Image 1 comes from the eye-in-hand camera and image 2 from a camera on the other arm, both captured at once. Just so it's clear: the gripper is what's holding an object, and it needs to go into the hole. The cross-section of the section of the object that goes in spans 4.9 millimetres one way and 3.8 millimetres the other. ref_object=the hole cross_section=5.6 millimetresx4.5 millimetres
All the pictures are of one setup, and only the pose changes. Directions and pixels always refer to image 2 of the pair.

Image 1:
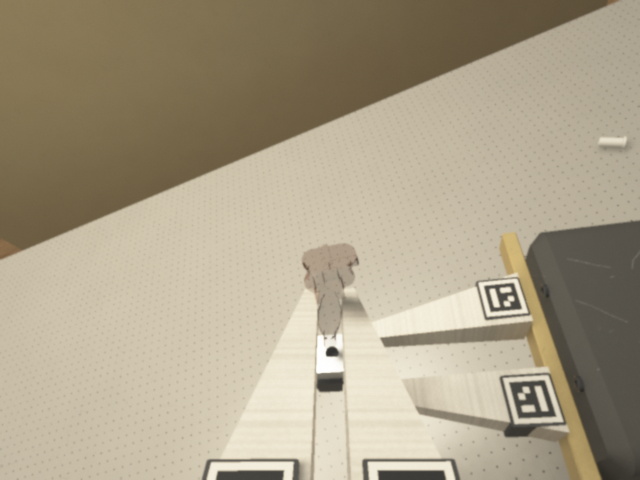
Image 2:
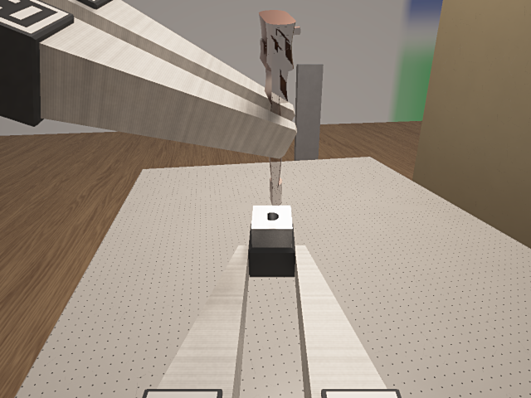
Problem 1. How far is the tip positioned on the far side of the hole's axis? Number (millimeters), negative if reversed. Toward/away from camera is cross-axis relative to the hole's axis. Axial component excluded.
-0.1
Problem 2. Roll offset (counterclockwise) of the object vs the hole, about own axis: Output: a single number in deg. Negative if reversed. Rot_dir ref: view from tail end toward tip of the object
13
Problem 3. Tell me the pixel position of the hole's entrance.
[271, 216]
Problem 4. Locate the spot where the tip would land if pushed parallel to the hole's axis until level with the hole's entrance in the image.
[274, 216]

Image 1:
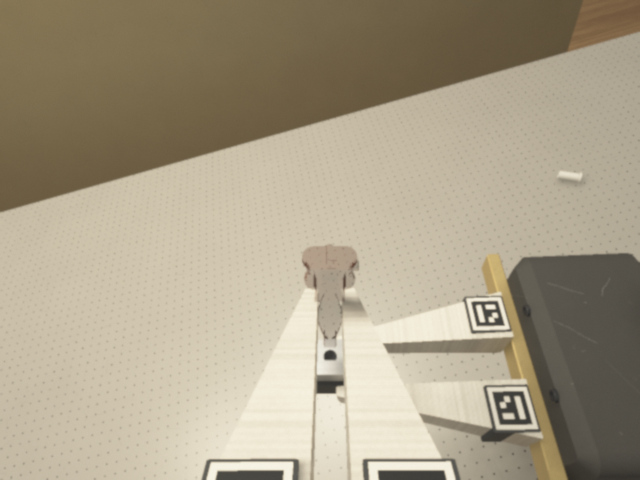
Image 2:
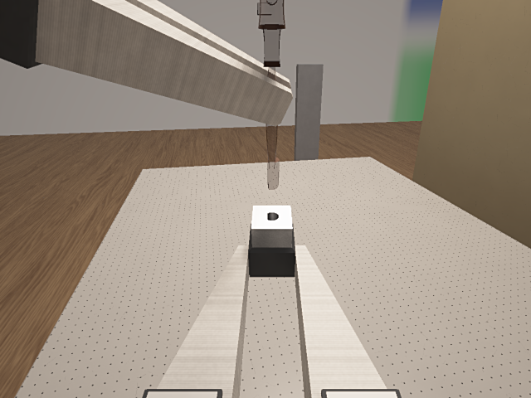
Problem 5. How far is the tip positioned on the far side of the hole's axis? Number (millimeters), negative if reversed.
0.0
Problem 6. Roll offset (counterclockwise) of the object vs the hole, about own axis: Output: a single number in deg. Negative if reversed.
0
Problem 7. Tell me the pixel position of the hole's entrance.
[271, 216]
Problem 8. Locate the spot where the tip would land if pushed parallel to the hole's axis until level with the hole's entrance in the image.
[271, 216]

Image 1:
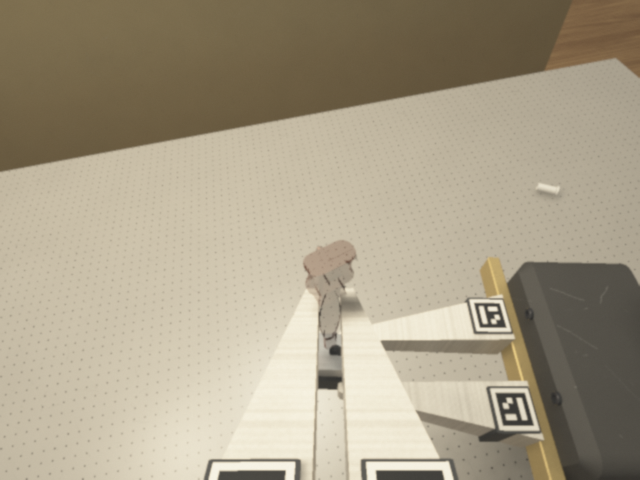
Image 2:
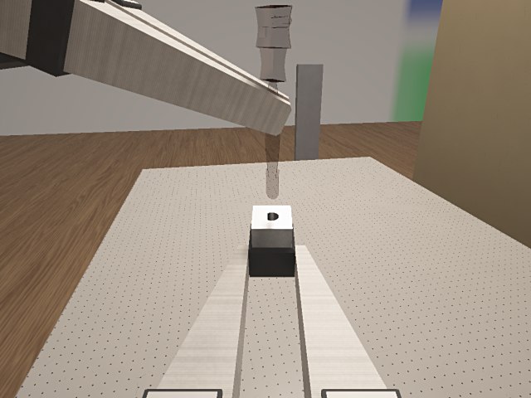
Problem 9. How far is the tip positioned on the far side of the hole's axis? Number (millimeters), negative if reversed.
3.0
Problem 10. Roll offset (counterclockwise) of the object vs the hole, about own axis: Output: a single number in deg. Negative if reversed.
29
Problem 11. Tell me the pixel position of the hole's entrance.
[271, 216]
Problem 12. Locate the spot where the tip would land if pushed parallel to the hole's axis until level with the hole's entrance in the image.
[271, 211]

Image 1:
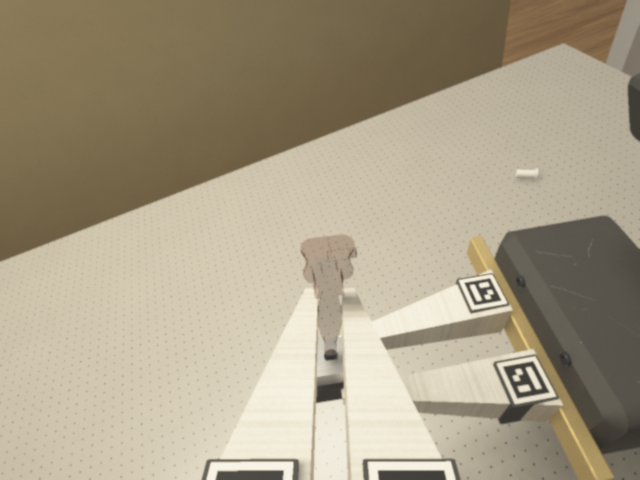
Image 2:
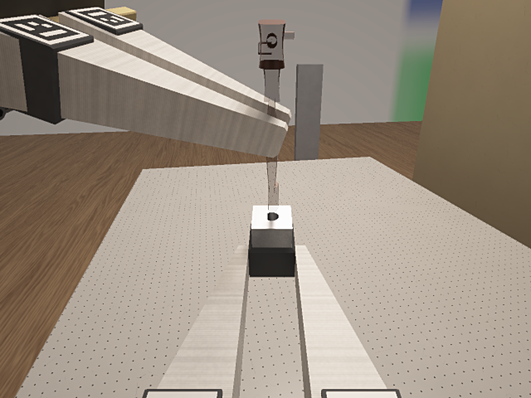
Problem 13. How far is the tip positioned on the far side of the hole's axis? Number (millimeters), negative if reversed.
0.0
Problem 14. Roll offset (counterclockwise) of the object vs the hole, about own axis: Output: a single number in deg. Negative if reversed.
0
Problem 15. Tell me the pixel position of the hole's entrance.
[271, 216]
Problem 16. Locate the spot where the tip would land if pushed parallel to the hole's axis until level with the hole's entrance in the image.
[271, 216]

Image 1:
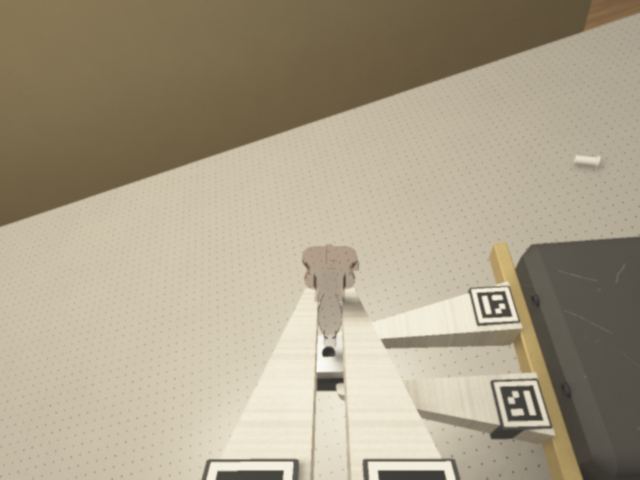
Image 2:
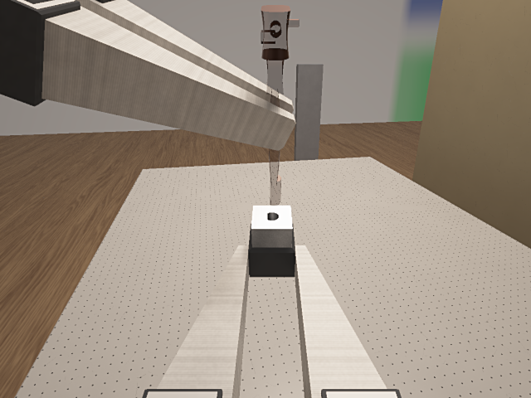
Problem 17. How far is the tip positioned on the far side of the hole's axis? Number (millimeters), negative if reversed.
-1.0
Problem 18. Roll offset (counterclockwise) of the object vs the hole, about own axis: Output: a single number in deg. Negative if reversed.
0
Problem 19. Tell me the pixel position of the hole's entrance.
[271, 216]
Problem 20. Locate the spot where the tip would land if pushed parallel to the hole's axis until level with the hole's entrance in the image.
[273, 218]

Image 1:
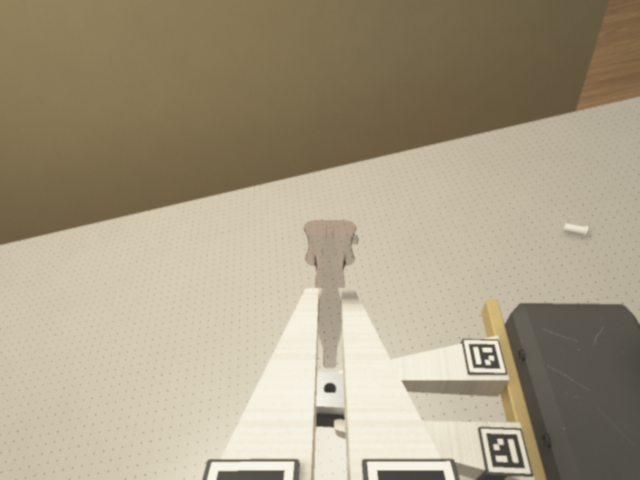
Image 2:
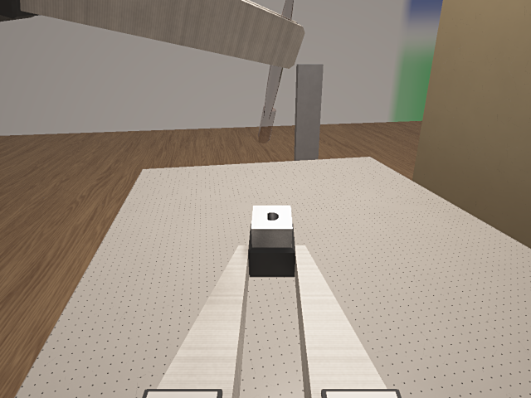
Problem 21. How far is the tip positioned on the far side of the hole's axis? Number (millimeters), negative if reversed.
0.1
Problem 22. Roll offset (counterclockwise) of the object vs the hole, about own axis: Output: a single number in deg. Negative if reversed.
3
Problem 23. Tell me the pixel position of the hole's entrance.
[271, 216]
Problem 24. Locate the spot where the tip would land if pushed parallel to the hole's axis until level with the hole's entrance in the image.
[263, 216]
